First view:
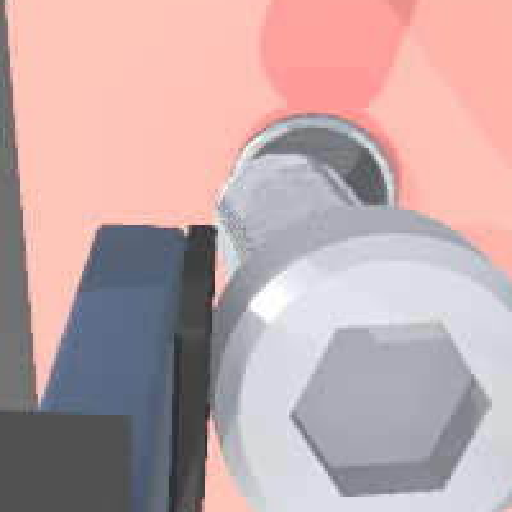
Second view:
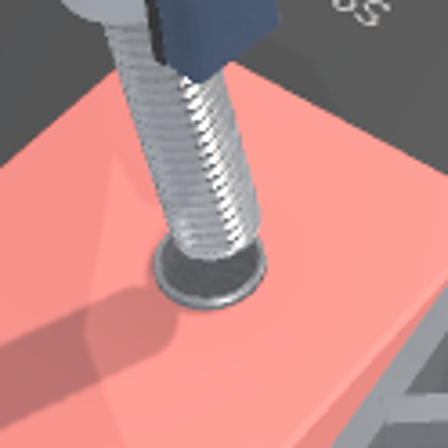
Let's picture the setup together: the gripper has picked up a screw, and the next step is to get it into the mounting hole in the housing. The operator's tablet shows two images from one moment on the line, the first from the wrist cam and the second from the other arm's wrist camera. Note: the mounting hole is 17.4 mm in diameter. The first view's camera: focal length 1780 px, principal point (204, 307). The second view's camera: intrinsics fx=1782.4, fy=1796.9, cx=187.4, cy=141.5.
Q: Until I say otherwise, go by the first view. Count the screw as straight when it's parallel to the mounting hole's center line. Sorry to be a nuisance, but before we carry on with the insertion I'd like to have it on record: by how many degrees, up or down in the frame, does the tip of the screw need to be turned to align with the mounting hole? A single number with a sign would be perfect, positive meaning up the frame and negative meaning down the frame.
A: +4°
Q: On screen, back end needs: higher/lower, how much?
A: Lower, 4°
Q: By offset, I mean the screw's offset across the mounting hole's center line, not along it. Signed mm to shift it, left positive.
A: -4 mm
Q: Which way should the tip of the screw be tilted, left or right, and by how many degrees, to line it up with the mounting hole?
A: Right, 5 degrees
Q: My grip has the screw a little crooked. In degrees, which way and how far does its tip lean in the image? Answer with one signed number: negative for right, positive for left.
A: 5°
